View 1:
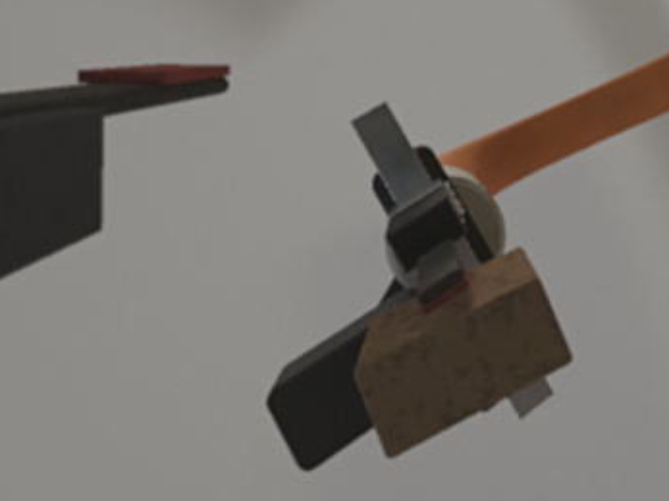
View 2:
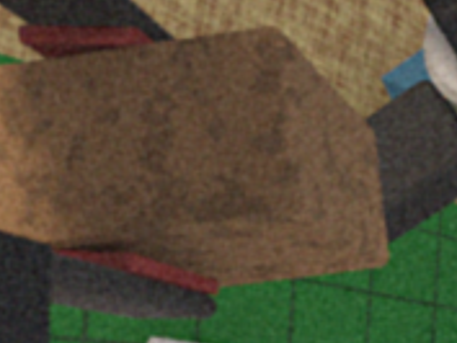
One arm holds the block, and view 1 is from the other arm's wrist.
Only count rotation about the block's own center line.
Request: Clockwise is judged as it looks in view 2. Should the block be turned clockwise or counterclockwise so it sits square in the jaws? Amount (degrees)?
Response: 7.6° clockwise

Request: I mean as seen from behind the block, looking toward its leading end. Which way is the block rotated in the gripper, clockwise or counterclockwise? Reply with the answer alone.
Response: counterclockwise

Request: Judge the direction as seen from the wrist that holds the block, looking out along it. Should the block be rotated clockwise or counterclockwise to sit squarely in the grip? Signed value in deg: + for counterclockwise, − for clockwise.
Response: -7.6

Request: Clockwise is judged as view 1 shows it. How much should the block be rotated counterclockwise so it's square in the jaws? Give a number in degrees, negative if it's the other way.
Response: 7.6
